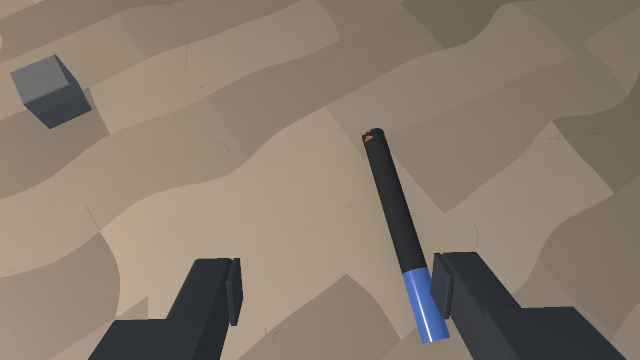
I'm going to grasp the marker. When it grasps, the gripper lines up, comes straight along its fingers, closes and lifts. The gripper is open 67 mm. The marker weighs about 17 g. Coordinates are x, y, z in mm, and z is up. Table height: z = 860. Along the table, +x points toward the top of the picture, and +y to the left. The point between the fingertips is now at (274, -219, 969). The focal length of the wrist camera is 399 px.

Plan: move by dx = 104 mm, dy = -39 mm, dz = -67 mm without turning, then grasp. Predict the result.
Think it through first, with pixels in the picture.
Open fingertips: (337, 130) and (444, 129)
Their height above the table: 43 mm
Way in: clear.
Between the pads: nothing. They close 29 mm to the side of it.
Answer: The fingers miss it, and close on air.
